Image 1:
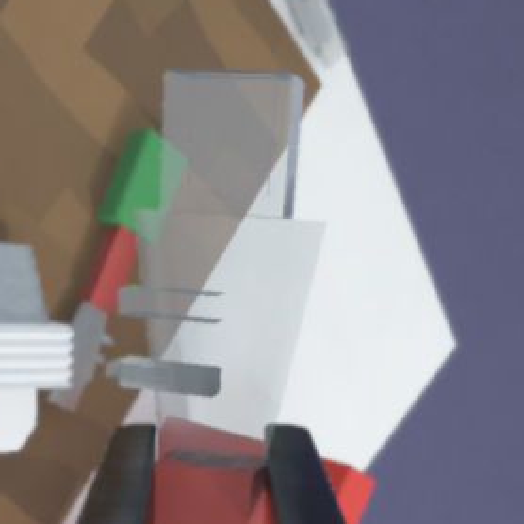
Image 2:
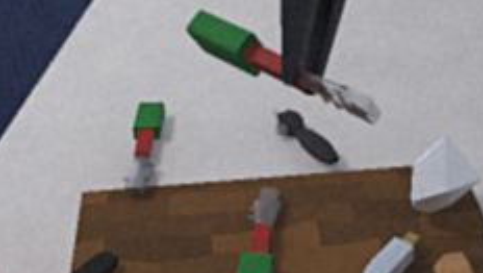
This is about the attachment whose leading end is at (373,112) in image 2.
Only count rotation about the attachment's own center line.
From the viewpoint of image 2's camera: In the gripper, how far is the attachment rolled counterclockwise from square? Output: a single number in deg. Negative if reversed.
-17
